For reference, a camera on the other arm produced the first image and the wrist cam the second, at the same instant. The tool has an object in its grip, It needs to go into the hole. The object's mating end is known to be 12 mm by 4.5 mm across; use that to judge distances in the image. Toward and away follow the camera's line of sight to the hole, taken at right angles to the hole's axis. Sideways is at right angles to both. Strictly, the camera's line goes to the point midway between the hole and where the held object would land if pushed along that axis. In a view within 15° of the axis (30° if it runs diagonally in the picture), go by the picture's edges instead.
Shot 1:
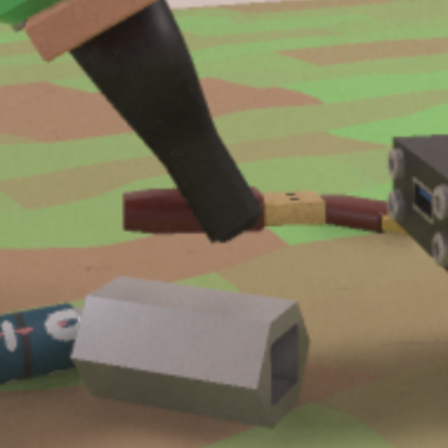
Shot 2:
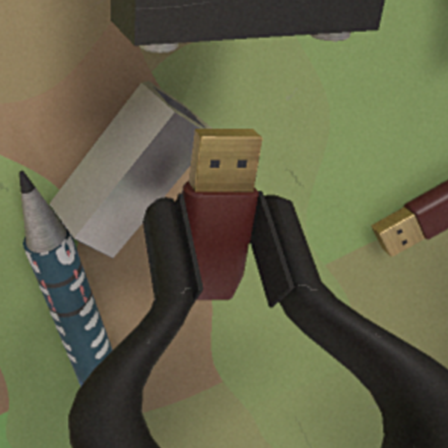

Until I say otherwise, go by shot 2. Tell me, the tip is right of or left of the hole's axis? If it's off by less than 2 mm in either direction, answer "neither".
neither
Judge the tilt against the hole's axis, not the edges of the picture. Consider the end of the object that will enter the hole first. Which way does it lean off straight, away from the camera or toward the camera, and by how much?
Away from the camera, 3°
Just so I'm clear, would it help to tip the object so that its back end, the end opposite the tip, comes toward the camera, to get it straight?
No
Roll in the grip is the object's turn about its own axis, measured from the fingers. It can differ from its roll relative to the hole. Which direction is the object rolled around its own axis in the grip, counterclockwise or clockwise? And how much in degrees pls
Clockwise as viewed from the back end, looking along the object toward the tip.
0 degrees
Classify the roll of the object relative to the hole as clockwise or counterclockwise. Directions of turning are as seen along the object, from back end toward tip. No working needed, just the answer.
Counterclockwise
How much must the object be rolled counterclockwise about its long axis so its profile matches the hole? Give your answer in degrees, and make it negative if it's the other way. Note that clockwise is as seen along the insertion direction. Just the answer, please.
-5
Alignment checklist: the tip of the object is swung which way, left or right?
right
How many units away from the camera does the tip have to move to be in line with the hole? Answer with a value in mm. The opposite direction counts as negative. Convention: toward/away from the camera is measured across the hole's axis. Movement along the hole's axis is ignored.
0.0
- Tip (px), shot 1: [320, 207]
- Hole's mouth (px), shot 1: [423, 200]
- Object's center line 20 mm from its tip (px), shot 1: [218, 209]
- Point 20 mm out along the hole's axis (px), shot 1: [326, 207]
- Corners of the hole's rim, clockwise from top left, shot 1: [413, 180], [432, 196], [432, 220], [413, 203]
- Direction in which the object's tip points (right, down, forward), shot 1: [0.97, 0.00, 0.22]
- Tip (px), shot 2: [228, 132]
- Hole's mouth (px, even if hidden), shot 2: [239, 26]
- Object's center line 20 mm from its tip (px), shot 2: [215, 220]
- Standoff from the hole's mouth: 21.2 mm
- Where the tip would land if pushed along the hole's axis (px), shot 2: [240, 26]
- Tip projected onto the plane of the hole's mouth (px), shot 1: [423, 199]
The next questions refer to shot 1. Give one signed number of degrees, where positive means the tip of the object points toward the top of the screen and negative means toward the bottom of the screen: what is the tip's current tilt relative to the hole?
-3
